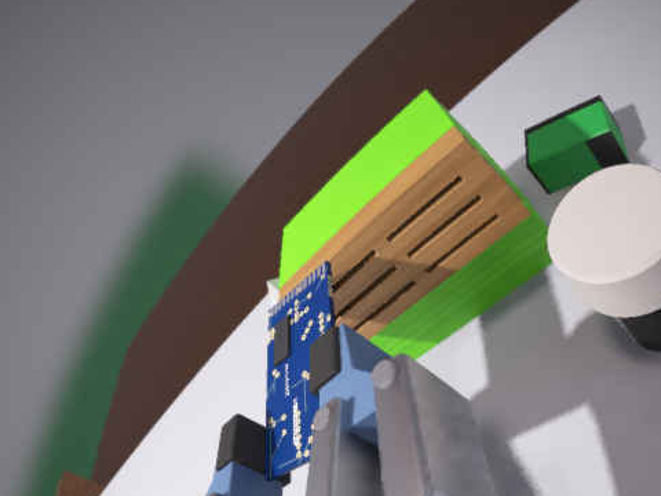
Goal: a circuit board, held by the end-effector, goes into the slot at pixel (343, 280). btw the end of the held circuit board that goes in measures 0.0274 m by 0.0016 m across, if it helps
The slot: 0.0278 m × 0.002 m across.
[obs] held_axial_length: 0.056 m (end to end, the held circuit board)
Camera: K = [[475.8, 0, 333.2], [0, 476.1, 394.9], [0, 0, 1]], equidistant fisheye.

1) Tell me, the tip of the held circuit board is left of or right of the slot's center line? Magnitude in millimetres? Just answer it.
13.6 mm left
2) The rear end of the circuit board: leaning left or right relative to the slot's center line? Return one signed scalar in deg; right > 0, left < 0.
1.1
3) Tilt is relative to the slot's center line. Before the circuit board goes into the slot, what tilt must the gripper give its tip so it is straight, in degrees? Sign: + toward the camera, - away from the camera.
-8.2°
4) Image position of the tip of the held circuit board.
(298, 287)
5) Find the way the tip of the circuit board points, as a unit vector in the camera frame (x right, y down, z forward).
[-0.05, -0.86, 0.51]
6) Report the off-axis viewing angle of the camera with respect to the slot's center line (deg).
37.5
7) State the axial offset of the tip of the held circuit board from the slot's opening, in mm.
2.6
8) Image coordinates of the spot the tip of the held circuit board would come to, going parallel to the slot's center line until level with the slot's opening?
(298, 281)
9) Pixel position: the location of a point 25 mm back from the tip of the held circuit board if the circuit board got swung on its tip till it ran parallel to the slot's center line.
(296, 346)
